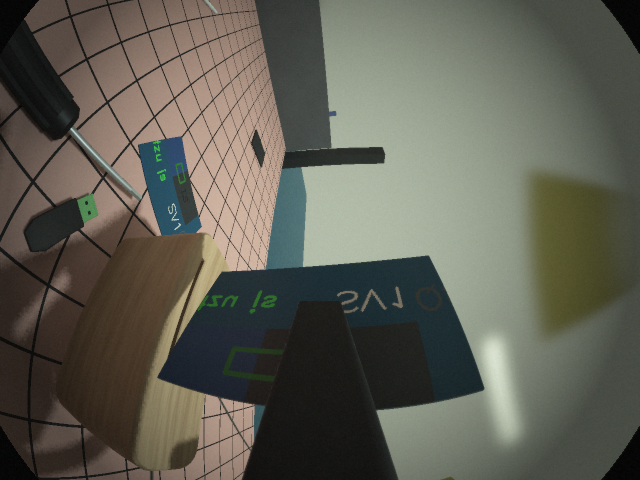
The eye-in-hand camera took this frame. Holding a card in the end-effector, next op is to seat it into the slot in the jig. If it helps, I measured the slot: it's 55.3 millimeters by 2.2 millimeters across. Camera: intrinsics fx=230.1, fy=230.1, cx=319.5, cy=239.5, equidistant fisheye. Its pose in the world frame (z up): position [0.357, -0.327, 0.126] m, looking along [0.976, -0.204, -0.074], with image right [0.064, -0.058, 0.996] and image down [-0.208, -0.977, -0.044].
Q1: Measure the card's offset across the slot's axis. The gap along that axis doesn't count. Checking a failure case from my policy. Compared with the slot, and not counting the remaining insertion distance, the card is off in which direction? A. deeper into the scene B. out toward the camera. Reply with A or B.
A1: B
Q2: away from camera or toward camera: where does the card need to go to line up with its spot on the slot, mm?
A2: away from camera, 8.5 mm
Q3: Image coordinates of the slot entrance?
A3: (184, 310)
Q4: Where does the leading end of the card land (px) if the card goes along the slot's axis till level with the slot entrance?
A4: (171, 314)
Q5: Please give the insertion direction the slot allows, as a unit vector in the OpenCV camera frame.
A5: [-1.00, 0.04, 0.07]
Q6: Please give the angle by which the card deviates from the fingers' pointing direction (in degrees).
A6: 85
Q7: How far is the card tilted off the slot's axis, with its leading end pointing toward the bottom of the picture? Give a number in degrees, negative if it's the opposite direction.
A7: 1
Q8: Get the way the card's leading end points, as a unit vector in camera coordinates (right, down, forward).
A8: [-0.98, 0.09, 0.16]
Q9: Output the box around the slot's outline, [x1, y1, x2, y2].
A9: [164, 258, 205, 373]
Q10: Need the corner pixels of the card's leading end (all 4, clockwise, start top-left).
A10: (219, 273), (220, 275), (160, 375), (158, 373)
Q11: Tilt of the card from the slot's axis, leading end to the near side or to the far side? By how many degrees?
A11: 6° to the far side
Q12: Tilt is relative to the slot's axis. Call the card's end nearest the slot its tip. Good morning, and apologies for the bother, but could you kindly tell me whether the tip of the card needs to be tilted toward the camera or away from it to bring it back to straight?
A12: Toward
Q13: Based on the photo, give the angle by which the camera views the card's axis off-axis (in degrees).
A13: 48
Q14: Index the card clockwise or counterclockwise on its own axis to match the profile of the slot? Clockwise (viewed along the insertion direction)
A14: Counterclockwise
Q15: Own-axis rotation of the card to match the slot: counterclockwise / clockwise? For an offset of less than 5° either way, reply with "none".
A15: Counterclockwise
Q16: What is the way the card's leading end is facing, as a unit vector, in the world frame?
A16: [0.08, -0.07, -0.99]
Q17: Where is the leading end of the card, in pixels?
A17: (192, 316)
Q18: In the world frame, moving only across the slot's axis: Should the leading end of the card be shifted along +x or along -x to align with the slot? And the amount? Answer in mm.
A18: 8.4 mm +x
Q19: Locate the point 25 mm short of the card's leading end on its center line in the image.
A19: (252, 320)
